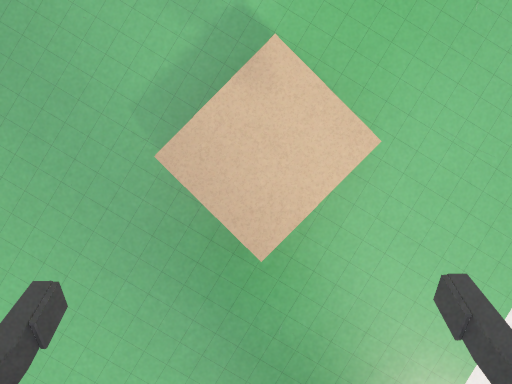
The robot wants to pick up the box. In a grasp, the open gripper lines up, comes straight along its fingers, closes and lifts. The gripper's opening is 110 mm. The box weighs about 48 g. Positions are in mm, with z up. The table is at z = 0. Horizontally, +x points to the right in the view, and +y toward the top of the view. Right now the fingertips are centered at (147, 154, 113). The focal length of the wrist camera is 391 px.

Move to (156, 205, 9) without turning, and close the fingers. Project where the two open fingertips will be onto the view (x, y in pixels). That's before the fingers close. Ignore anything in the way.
(168, 147) and (365, 145)

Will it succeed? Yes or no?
No
